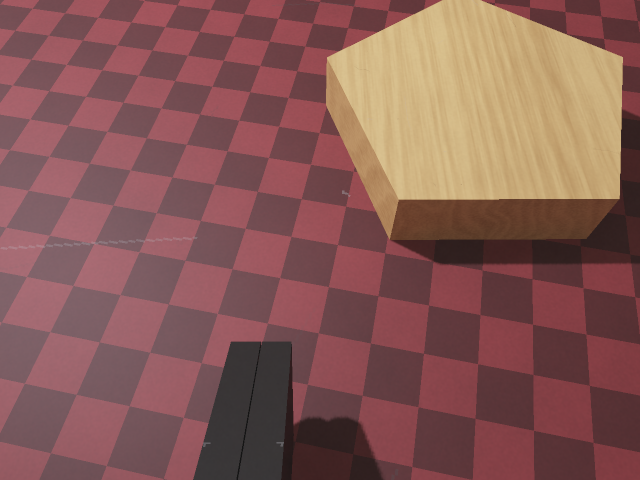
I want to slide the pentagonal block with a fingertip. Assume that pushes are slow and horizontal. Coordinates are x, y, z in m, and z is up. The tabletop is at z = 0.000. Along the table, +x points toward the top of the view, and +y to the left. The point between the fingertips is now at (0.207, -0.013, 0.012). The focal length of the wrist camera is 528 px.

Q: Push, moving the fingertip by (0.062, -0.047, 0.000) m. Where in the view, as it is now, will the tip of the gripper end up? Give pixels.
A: (464, 143)

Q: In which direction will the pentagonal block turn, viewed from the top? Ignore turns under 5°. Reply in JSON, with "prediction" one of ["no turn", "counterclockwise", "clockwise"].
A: {"prediction": "no turn"}

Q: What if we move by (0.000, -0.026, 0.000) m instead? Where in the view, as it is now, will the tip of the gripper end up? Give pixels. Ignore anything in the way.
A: (398, 386)
